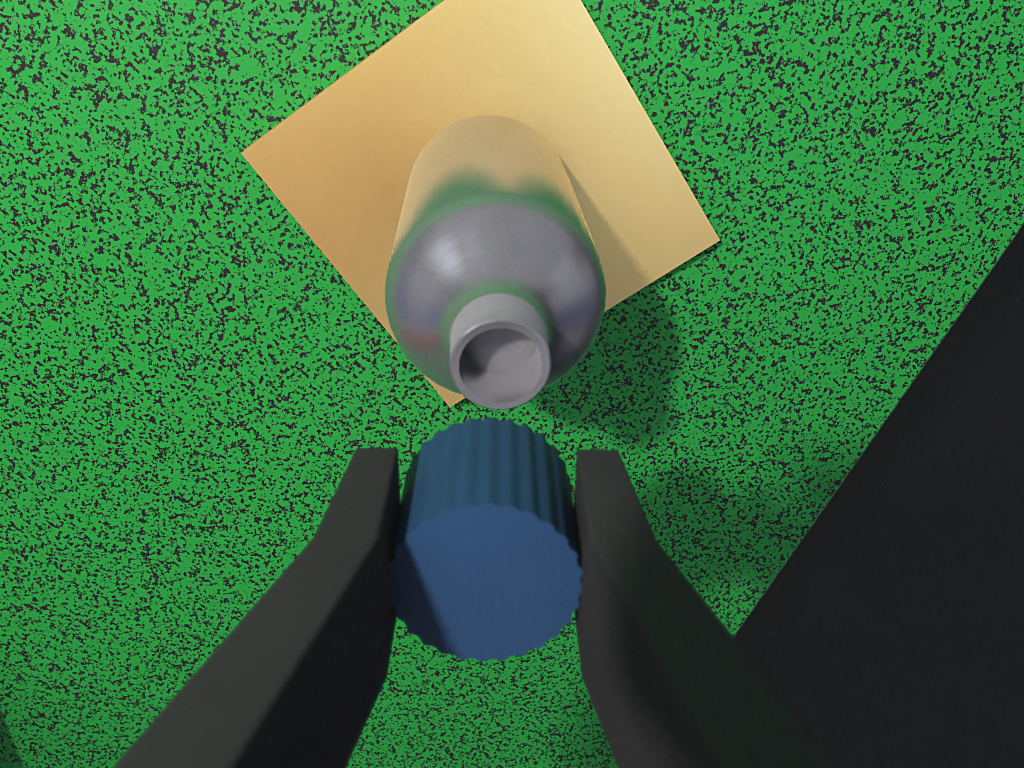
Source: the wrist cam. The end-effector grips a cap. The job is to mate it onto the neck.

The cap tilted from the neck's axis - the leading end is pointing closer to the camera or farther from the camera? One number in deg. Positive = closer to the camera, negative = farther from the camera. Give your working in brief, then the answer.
Leading end at (487, 490)
20 mm back along its center line: (485, 571)
If it were straight, that would be at (490, 575)
The difference has a component of 4.9 px closer to the camera
At about 5.8 px/mm, that's 4.9 / 5.8 = 0.8 mm
Its tail end leans asin(0.8 / 20) = 2° that way, so its leading end points farther from the camera
Answer: -2
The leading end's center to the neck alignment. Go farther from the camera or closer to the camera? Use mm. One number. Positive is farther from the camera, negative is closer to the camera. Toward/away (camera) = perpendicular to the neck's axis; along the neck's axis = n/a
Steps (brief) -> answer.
Leading end at (487, 490), neck at (500, 366)
Gap along the axis ≈ 37.9 mm
Pushed straight on, it lands at (484, 378)
Its miss has a component of 11.4 px farther from the camera
Scale that way ≈ 4.6 px/mm
Offset = 11.4 / 4.6 = 2.5 mm
Answer: -2.5
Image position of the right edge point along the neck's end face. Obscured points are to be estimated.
(551, 363)
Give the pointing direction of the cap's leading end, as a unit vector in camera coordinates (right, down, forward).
[-0.01, -0.43, 0.90]
